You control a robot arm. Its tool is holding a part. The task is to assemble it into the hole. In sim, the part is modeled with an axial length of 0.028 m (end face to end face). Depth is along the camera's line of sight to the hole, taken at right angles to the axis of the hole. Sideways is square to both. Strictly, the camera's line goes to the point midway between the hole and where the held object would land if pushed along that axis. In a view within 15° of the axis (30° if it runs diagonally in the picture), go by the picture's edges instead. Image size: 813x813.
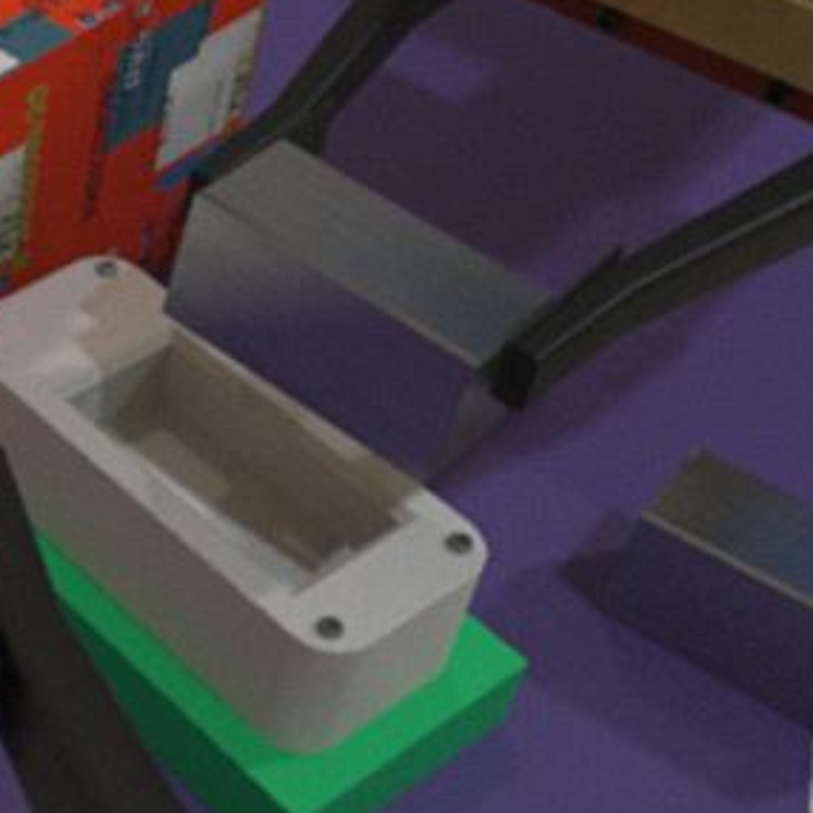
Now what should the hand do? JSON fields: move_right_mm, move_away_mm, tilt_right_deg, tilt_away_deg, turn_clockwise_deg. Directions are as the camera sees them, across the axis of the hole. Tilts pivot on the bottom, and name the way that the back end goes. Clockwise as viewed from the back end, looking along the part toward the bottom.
{"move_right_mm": -12.0, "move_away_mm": -5.0, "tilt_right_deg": -4, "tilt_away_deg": -1, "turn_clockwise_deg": 8}

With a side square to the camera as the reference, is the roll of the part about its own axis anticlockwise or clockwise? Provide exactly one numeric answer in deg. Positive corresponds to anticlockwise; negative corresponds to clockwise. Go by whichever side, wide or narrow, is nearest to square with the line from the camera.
-21
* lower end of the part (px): (326, 367)
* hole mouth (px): (229, 451)
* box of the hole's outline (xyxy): [67, 334, 402, 584]
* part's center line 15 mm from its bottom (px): (351, 301)
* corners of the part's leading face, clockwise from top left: (167, 316), (242, 263), (492, 421), (420, 484)
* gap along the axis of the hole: 19.7 mm
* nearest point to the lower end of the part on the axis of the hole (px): (248, 370)
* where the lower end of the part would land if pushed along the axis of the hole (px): (303, 449)
